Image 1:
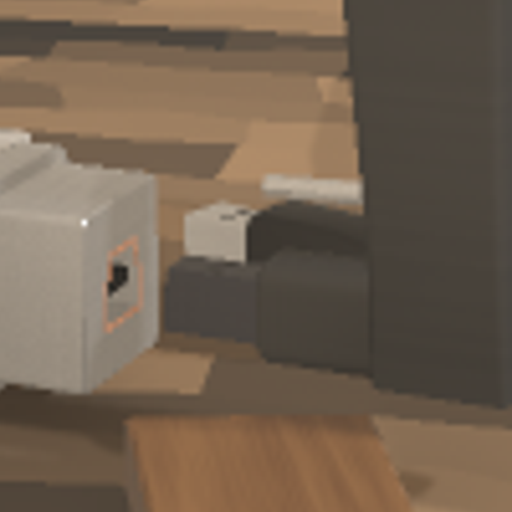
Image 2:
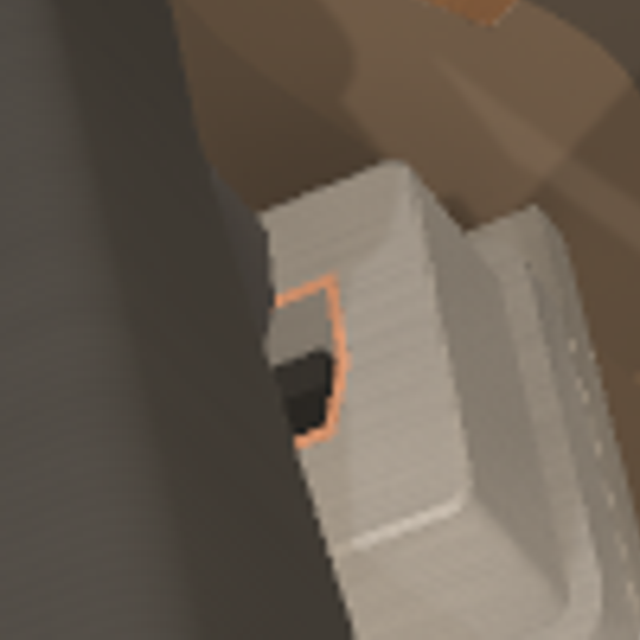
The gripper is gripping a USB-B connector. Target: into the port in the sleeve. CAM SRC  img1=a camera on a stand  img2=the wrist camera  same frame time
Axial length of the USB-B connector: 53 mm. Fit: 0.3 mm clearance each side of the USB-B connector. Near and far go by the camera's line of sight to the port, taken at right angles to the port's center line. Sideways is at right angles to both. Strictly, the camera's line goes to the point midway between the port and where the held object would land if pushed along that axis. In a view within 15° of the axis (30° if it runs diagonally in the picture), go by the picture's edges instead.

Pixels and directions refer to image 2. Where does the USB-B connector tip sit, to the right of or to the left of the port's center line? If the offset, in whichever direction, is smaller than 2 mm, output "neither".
neither
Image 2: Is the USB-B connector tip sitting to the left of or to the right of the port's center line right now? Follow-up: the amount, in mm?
0.0 mm
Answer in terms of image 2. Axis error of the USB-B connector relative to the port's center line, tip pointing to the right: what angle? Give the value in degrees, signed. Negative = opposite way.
0
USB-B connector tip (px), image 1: (175, 290)
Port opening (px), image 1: (122, 282)
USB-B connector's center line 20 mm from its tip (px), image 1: (336, 313)
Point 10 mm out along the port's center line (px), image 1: (200, 293)
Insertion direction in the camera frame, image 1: [-0.89, -0.03, 0.45]
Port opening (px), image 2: (272, 376)
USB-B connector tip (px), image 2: (216, 313)
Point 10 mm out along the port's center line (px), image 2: (190, 286)
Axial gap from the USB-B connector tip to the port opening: 6.9 mm
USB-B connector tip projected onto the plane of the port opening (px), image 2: (272, 375)
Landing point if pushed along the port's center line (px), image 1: (122, 283)
